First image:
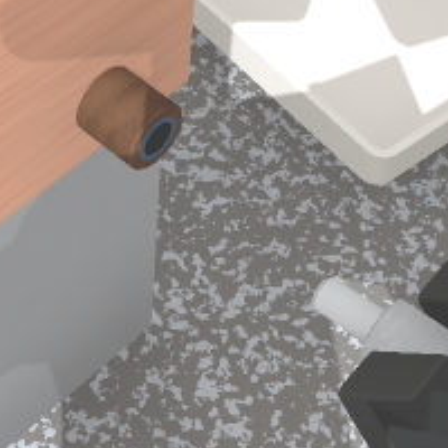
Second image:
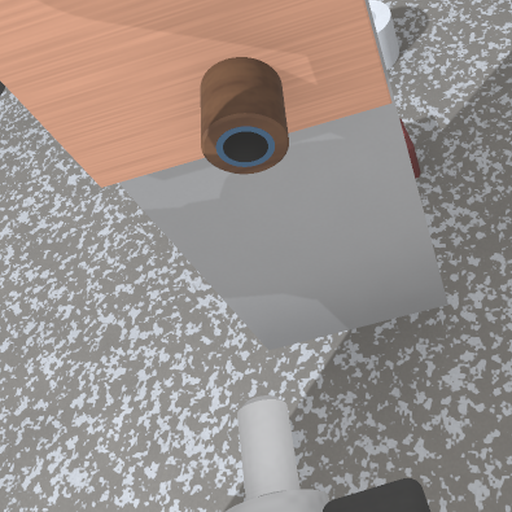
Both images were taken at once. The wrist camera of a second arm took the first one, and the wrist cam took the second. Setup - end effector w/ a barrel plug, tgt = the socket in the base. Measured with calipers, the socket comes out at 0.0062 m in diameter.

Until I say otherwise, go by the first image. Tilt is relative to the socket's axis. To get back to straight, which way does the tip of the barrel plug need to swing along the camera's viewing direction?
Away from the camera
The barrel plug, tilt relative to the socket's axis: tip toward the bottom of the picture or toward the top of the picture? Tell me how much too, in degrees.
down, 3 deg
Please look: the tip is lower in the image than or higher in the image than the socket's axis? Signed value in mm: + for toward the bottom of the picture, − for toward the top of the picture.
3.7
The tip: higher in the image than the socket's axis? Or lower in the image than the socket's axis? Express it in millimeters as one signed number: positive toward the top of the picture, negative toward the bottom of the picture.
-3.7
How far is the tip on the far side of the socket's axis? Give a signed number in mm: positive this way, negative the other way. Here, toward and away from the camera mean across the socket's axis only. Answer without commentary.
2.7
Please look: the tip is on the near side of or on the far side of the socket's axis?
far side
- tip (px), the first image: [319, 289]
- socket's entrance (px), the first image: [157, 138]
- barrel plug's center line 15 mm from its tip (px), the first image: [403, 344]
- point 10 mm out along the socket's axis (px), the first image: [205, 174]
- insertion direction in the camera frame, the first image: [-0.73, -0.53, 0.44]
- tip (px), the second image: [261, 403]
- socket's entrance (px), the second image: [245, 147]
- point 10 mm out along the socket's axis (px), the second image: [249, 203]
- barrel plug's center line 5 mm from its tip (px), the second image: [267, 448]
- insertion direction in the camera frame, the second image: [-0.15, -0.78, 0.61]
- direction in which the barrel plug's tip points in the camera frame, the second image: [-0.21, -0.76, 0.62]
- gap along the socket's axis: 34.7 mm
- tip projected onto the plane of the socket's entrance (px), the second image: [245, 169]
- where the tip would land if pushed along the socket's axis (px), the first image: [149, 161]
